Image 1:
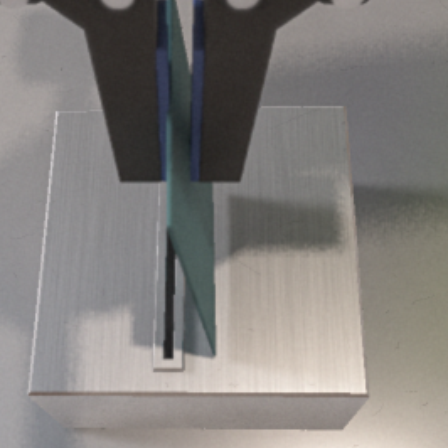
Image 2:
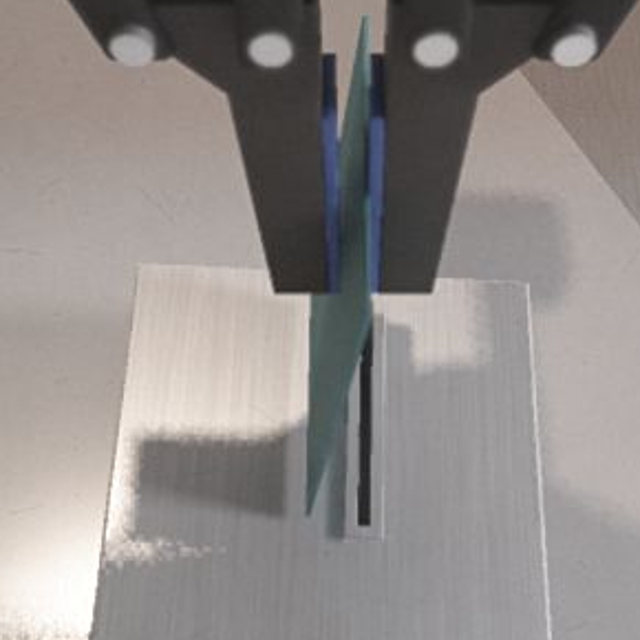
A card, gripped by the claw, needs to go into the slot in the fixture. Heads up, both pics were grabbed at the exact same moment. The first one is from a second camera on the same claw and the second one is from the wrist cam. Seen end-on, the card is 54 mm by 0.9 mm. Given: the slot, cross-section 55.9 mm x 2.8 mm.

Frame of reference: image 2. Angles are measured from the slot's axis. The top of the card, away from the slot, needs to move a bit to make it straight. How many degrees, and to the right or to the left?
4° to the left

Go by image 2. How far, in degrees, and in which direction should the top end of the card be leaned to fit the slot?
4° to the left

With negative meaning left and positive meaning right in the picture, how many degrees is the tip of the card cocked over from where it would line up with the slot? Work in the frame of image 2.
-4°

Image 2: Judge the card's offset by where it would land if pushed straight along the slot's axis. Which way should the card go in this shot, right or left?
It should go right.

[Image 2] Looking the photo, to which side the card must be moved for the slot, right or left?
Right
